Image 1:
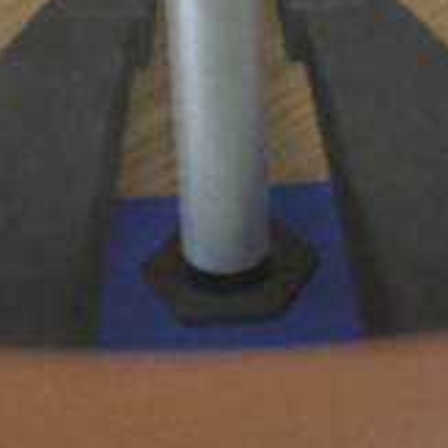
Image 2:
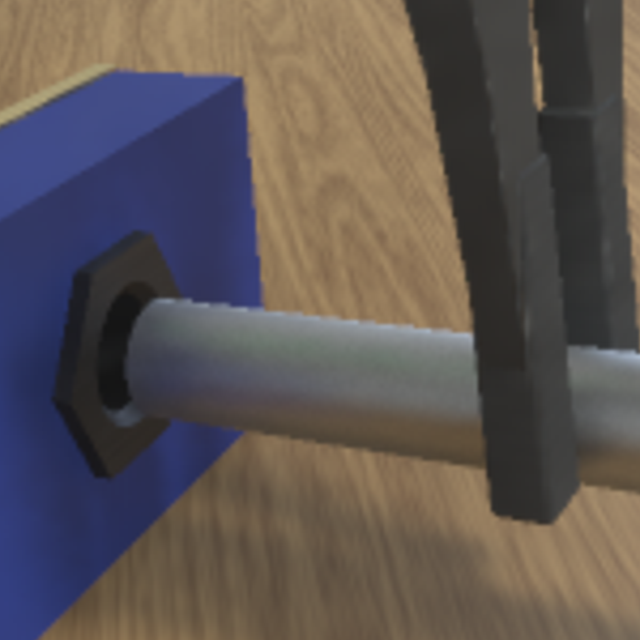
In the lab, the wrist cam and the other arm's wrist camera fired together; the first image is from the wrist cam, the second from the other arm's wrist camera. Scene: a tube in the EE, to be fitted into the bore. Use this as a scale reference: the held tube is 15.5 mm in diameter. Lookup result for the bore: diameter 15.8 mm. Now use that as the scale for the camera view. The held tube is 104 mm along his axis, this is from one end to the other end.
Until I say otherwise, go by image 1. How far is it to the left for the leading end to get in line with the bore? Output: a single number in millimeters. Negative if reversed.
0
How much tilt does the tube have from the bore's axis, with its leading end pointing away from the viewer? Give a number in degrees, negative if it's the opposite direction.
2
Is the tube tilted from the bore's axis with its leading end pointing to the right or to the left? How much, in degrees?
3° left
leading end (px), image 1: (226, 245)
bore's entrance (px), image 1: (228, 261)
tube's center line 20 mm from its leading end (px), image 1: (222, 154)
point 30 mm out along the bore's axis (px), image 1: (212, 122)
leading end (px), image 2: (157, 356)
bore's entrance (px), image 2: (132, 353)
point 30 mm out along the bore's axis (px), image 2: (334, 380)
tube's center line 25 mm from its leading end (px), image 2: (321, 379)
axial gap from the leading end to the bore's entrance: 4 mm
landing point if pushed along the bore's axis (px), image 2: (133, 353)
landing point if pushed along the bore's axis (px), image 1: (227, 261)
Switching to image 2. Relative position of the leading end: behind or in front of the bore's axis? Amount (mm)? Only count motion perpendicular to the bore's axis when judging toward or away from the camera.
0 mm
